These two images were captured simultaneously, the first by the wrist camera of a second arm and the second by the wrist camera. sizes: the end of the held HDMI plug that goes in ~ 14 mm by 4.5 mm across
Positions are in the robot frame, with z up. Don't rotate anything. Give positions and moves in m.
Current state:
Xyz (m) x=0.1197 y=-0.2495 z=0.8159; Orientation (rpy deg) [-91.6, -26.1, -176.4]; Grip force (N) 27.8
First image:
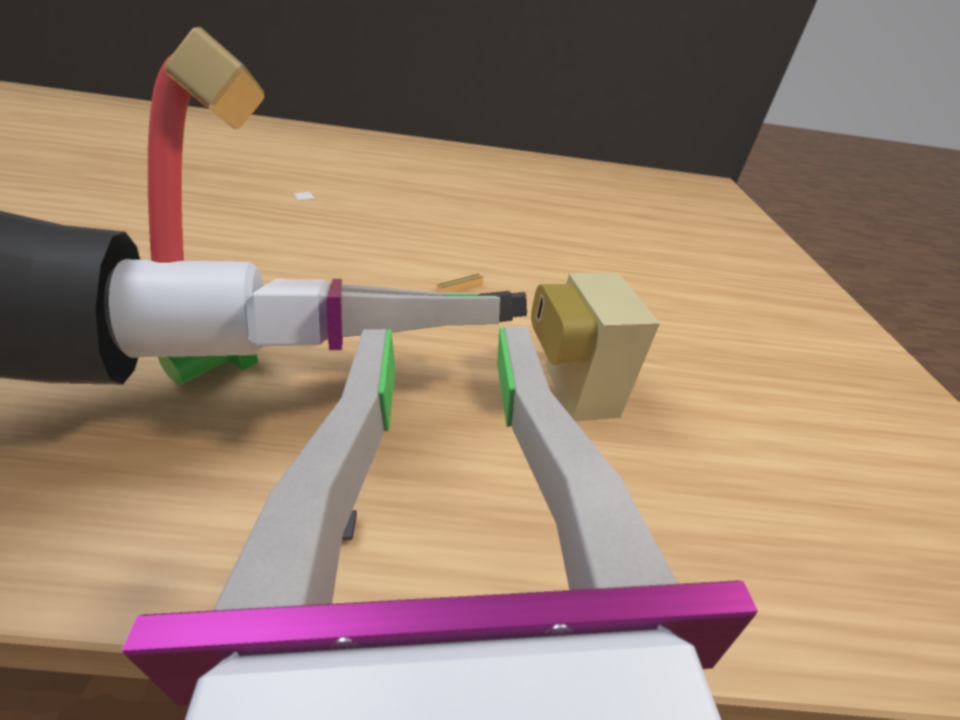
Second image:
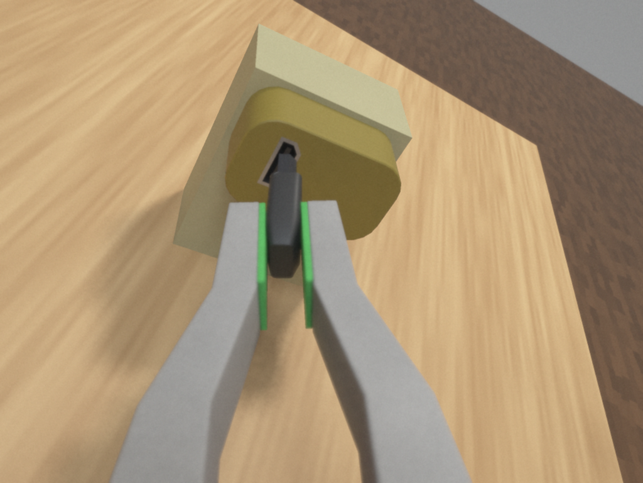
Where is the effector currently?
x=0.1197 y=-0.2495 z=0.8159
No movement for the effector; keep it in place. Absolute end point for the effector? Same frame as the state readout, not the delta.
x=0.1197 y=-0.2495 z=0.8159
